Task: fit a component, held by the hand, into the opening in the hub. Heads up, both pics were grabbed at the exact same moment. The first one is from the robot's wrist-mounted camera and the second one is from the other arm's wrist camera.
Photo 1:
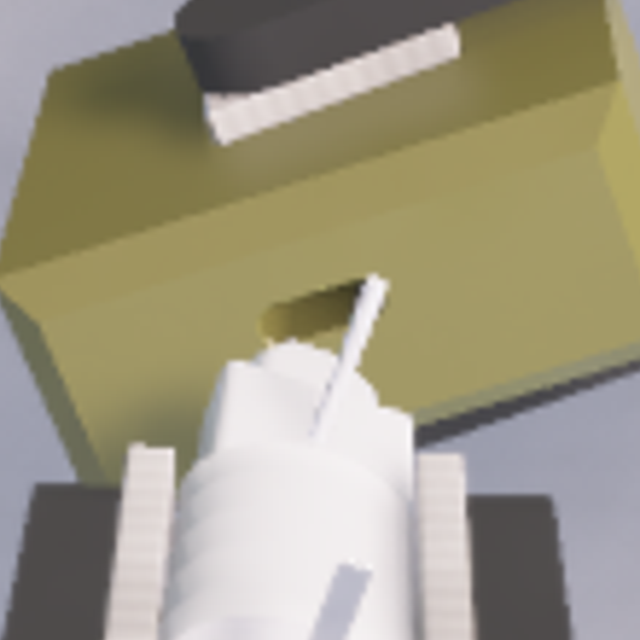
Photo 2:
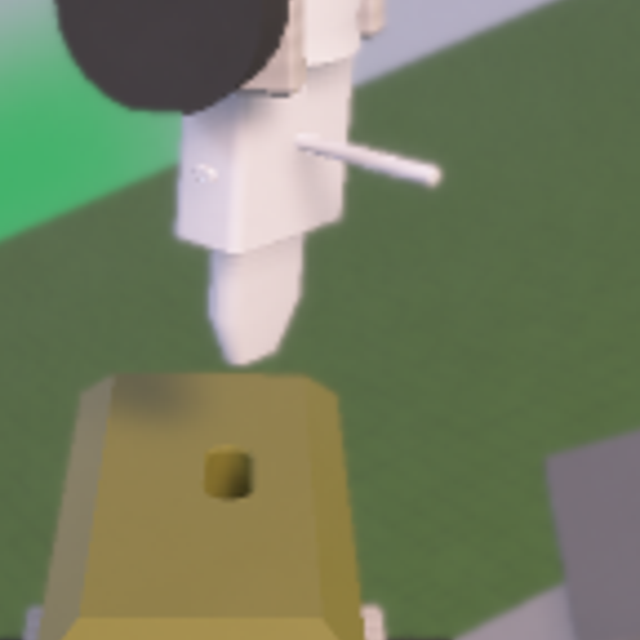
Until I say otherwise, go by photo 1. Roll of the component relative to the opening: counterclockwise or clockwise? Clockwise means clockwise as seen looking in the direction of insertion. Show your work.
Across its tip, its midline runs from (279, 348) to (347, 370)
Matched to the opening, that would run from (280, 369) to (347, 348)
So it's rolled about 38° clockwise
Answer: clockwise
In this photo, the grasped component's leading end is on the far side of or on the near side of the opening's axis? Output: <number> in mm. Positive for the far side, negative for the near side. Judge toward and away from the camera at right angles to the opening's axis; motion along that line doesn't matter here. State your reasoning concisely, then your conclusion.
Photo 1: tip at (313, 359), opening at (321, 314)
Photo 2: tip at (251, 354), opening at (229, 471)
Let g be the gap along the axis, d the offset away from photo 1's camera, and s the offset to the right in photo 1
s ≈ -0.3 mm
In photo 1 it looks 2.5 mm out along the axis: 0.47 g + 0.88 d = 2.5
In photo 2 it looks 7.0 mm out along the axis: 0.91 g + 0.16 d - 0.38 s = 7.0
Solving: g = 7.8 mm, d = -1.3 mm
Answer: -1.3
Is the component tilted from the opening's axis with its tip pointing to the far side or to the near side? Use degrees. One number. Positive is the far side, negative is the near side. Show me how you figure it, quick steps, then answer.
If it were straight, the component would be seen about 29° from end-on
It's seen about 26° from end-on
Its tail end leans 29 - 26 = 3° to the near side, so its tip points to the far side
Answer: +3
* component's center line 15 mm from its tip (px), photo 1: (301, 488)
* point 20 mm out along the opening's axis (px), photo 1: (312, 494)
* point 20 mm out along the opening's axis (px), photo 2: (230, 157)
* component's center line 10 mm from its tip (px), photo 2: (261, 195)
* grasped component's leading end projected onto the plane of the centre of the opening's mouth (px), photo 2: (250, 473)
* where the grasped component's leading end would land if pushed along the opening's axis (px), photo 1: (317, 295)
